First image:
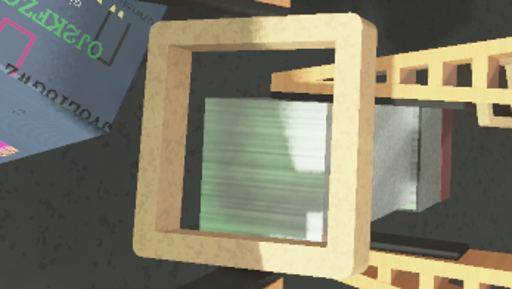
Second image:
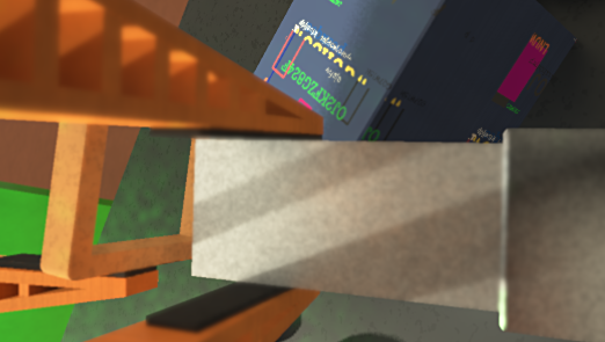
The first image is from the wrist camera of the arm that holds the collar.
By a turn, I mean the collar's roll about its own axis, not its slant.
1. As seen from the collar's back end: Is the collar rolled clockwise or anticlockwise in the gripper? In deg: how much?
Anticlockwise, 2°
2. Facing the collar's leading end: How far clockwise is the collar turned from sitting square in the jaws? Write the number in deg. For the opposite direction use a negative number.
2
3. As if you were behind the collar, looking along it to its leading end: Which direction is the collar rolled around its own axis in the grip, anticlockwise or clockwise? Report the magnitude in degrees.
Anticlockwise, 2°
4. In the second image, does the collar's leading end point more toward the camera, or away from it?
Toward
